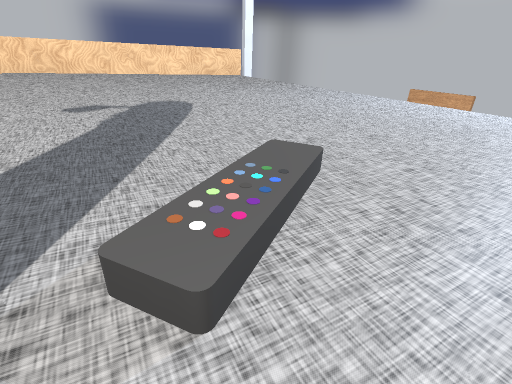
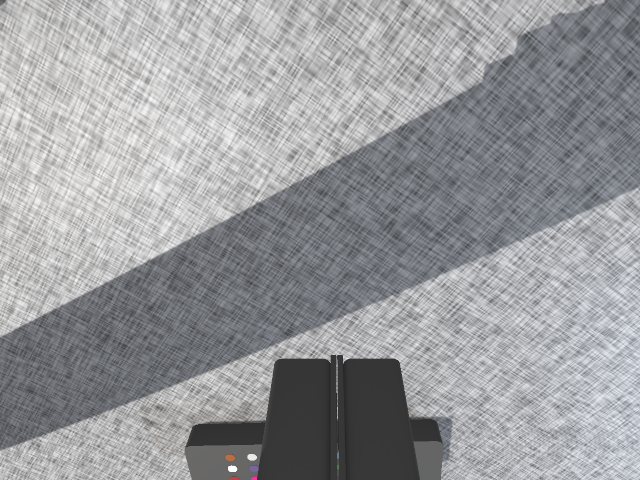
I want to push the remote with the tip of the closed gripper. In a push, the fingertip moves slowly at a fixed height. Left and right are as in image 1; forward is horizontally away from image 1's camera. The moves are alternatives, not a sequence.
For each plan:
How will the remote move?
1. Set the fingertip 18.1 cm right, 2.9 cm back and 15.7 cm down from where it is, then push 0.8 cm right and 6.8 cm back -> It slides, and turns clockwise by about 10° (seen from above).
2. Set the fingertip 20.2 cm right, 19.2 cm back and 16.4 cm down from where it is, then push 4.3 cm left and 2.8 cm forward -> It slides, and turns clockwise by about 20° (seen from above).
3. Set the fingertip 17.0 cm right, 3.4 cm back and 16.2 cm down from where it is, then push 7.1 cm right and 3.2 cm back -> It slides, and turns clockwise by about 35° (seen from above).
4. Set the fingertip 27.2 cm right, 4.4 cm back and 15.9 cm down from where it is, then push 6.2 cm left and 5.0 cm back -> It slides, and turns counterclockwise by about 15° (seen from above).
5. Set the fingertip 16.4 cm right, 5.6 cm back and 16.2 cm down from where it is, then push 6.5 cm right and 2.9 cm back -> It slides, and turns clockwise by about 35° (seen from above).
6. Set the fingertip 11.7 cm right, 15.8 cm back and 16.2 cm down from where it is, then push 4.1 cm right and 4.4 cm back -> It slides, and turns counterclockwise by about 20° (seen from above).
